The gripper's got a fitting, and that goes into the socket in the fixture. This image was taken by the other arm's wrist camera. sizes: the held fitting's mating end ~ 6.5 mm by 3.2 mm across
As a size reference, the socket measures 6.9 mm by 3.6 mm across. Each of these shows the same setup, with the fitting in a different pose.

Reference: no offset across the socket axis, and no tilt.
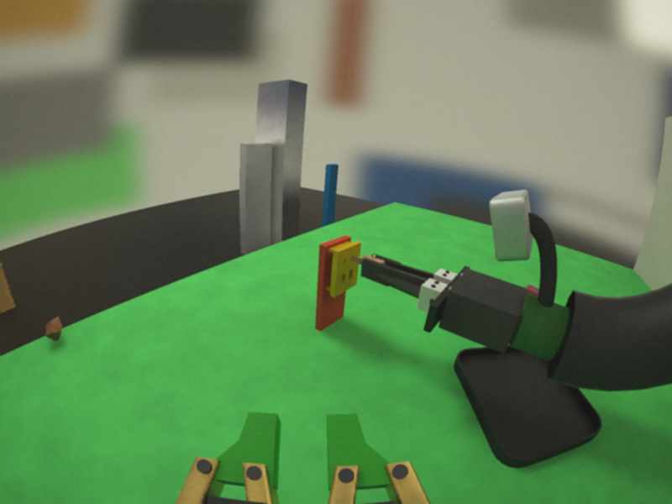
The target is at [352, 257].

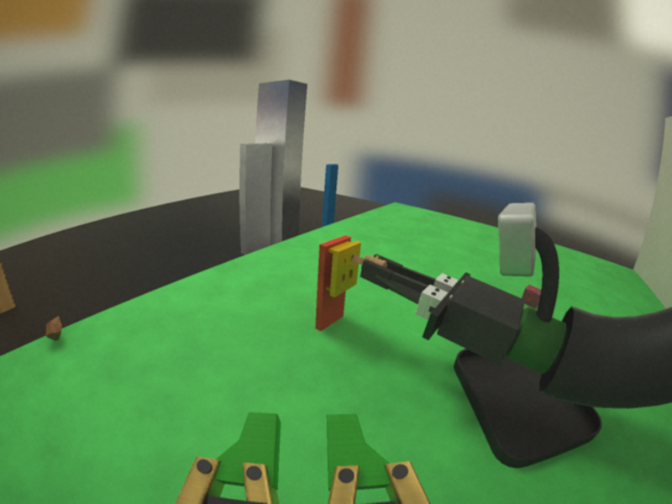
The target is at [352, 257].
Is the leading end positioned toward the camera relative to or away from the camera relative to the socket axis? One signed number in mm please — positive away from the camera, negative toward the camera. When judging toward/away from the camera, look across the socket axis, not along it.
-1
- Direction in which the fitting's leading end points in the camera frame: [-0.80, -0.29, 0.53]

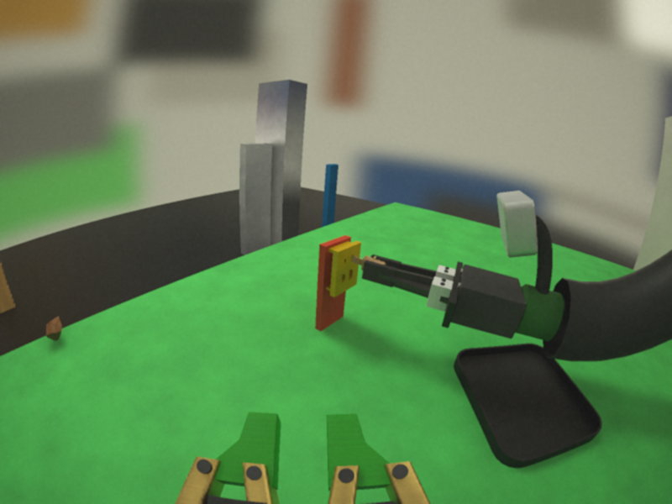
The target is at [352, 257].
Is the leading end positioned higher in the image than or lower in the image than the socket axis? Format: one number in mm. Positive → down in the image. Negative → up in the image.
0
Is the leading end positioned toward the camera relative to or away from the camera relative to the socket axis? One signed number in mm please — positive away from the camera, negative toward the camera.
-1
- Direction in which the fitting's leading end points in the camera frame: [-0.82, -0.33, 0.48]

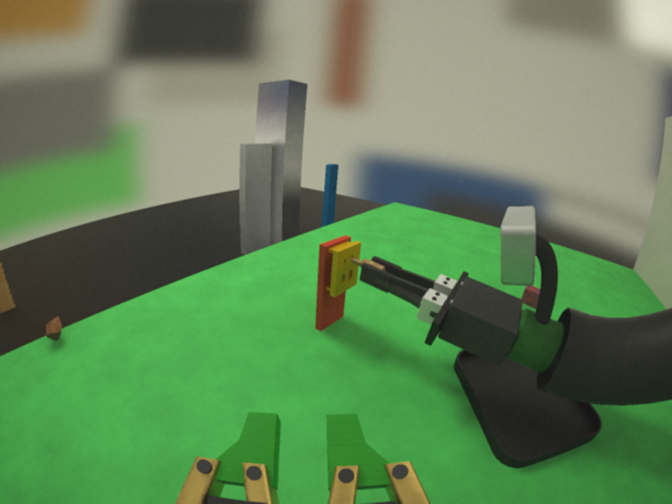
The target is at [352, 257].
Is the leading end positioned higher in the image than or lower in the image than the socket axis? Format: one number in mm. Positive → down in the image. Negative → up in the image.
+2
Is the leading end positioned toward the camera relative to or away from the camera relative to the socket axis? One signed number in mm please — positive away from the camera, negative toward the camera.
-4
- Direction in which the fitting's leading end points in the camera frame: [-0.82, -0.35, 0.45]

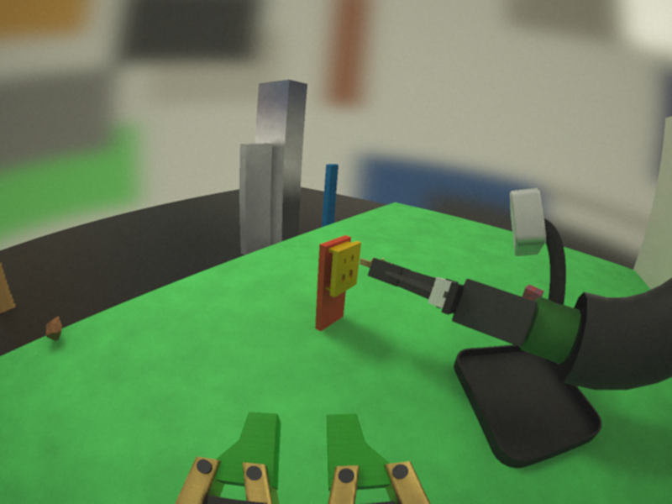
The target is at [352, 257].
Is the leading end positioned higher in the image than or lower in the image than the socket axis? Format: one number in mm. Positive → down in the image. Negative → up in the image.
0
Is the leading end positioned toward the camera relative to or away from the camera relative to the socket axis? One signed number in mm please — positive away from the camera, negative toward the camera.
0
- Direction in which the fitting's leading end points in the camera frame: [-0.80, -0.28, 0.54]
